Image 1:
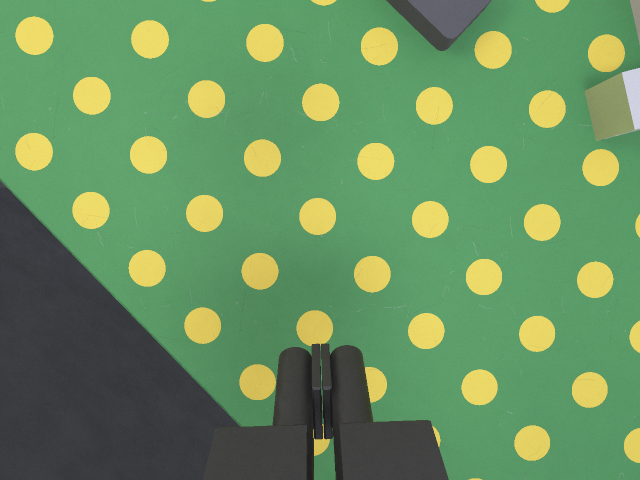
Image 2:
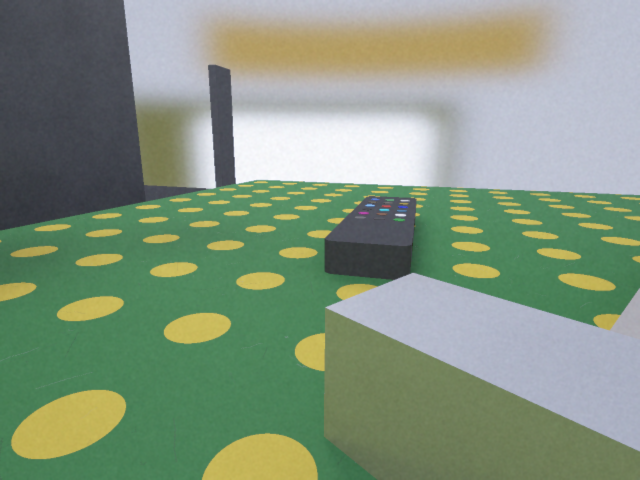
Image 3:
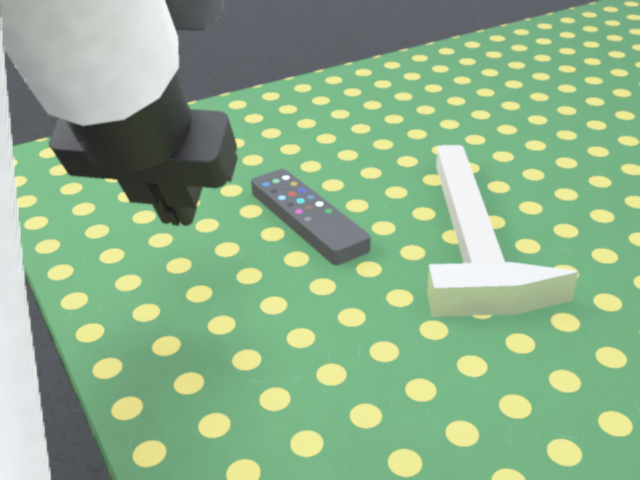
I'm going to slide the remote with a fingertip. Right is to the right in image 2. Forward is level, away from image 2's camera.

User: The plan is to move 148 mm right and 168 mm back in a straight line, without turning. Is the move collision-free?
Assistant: Yes.
